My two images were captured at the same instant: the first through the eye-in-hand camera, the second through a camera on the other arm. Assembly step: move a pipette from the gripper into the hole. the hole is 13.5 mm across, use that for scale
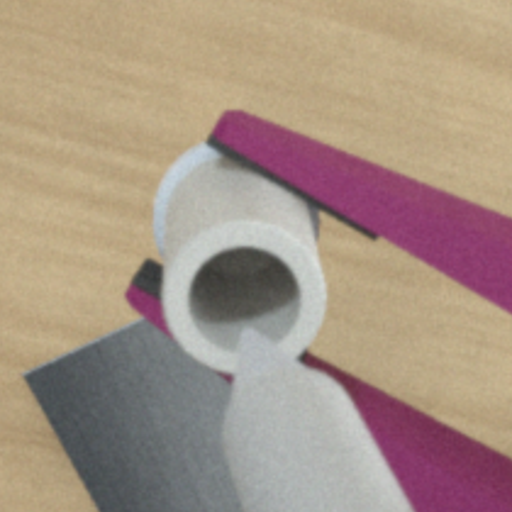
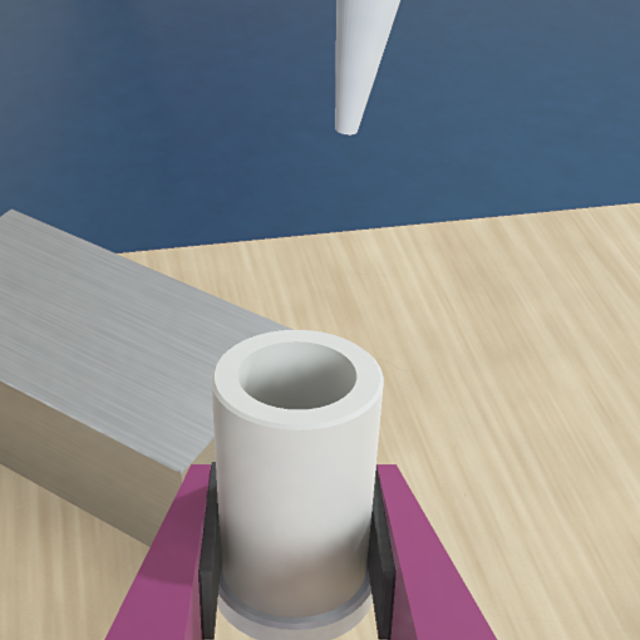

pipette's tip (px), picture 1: (248, 337)
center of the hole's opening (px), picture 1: (244, 300)
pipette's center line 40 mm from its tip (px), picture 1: (305, 468)
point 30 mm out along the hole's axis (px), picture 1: (254, 396)
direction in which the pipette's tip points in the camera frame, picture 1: [-0.18, -0.34, 0.92]
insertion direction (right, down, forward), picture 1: [-0.10, -0.42, 0.90]
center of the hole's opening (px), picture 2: (297, 374)
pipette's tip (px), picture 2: (346, 130)
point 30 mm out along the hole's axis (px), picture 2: (302, 106)
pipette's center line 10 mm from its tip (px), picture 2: (364, 21)
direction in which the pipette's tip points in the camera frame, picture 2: [-0.11, 0.74, 0.66]
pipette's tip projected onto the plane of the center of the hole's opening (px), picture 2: (334, 359)
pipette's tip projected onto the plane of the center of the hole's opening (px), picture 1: (240, 258)
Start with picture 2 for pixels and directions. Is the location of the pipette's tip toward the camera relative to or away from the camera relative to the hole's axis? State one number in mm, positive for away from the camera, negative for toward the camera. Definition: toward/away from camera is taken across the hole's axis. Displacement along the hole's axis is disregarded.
3
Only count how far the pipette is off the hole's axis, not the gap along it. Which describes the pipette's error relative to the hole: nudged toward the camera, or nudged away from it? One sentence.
It's nudged away from the camera.
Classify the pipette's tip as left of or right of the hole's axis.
right
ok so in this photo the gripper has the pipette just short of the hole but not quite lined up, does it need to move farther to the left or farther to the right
farther to the left
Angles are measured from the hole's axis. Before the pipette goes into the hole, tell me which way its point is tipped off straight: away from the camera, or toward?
Away
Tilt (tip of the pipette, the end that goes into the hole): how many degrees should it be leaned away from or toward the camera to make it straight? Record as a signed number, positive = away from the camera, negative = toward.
-2°
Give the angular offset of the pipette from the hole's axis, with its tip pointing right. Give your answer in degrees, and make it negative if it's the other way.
-6
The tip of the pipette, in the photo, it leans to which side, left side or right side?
left
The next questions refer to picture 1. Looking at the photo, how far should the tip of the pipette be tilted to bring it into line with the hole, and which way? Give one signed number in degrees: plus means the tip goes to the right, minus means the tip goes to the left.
5°
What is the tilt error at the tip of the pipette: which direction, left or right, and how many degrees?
Left, 5°
